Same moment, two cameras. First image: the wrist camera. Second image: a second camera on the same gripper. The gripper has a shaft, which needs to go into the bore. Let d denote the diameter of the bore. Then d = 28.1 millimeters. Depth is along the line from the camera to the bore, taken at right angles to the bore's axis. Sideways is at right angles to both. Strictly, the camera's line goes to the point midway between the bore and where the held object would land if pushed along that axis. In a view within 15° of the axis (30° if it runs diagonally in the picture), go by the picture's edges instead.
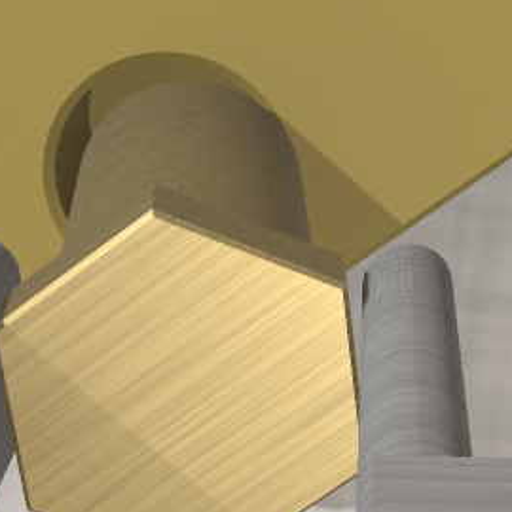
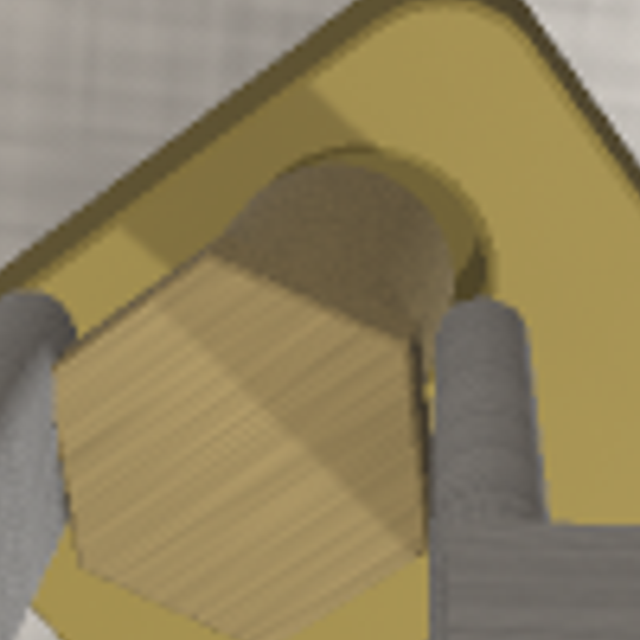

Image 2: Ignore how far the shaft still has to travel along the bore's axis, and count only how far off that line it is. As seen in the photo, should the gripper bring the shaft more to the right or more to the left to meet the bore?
It should bring it more to the right.
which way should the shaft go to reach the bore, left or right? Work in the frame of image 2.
right
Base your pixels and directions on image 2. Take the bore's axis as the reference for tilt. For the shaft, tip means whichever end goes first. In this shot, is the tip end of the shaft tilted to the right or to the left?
It's tilted to the right.
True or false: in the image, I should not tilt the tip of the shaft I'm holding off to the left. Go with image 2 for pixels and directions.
False
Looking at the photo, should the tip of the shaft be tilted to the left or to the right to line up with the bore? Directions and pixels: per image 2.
To the left.
